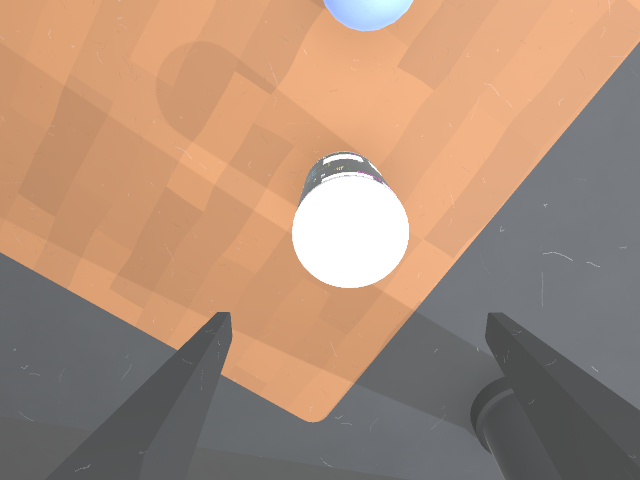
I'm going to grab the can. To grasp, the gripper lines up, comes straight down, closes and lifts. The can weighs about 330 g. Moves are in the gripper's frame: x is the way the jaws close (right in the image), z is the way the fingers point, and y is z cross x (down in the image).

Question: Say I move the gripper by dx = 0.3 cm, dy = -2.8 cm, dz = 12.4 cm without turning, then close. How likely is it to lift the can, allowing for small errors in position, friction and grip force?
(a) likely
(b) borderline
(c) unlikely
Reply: b

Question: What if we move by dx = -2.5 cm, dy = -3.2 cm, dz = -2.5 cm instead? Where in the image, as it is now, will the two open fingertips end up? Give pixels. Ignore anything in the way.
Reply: [108, 265] and [440, 264]

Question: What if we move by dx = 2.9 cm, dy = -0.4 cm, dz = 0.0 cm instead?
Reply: [313, 314] and [572, 315]

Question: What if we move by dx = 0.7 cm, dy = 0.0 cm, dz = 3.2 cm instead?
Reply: [265, 286] and [476, 286]

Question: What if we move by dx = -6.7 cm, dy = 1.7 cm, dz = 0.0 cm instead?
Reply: [50, 364] and [292, 365]
